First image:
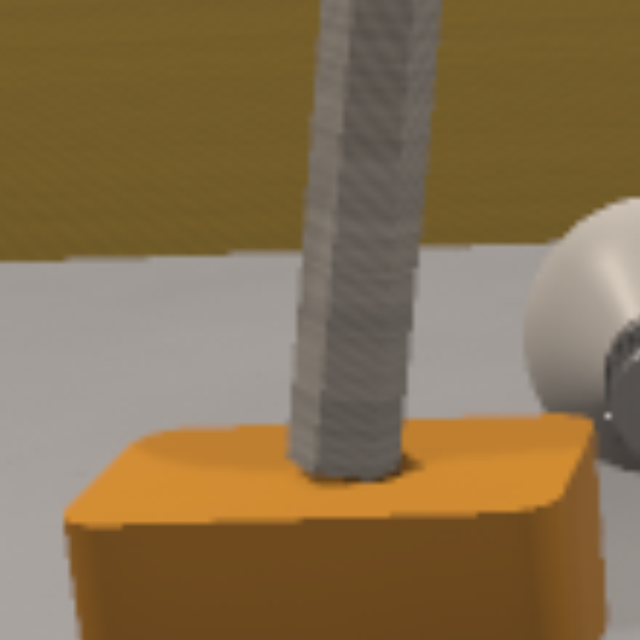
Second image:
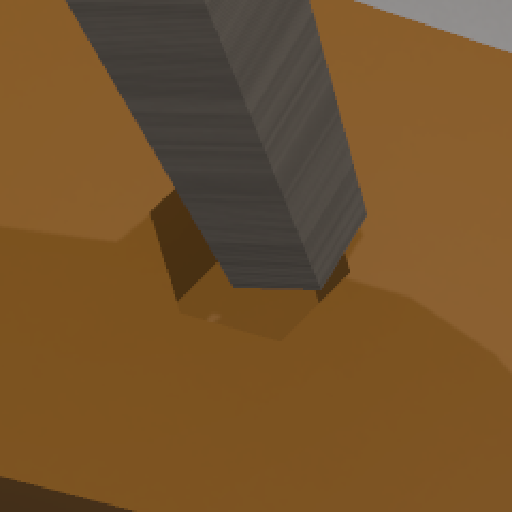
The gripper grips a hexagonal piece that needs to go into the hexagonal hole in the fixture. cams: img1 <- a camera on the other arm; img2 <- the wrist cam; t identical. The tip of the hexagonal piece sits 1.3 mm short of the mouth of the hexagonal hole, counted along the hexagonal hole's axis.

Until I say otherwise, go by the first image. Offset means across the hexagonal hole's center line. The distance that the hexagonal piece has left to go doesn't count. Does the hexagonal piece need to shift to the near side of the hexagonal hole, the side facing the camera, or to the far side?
far
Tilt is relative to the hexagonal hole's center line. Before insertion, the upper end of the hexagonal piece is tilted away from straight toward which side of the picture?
Right
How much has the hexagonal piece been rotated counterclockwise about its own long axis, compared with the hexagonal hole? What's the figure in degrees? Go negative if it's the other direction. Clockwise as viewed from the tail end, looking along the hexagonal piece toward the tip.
12
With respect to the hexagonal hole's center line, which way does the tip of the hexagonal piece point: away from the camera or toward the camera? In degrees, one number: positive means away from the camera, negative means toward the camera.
1
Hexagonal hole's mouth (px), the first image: (361, 468)
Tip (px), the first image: (342, 463)
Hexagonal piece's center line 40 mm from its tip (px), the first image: (372, 109)
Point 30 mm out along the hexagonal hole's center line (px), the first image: (334, 207)
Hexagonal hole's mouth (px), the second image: (251, 242)
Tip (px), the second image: (279, 212)
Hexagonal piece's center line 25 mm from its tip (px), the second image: (202, 32)
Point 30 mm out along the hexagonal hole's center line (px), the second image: (247, 42)
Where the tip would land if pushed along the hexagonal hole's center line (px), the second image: (279, 219)
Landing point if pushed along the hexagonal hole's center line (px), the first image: (344, 474)
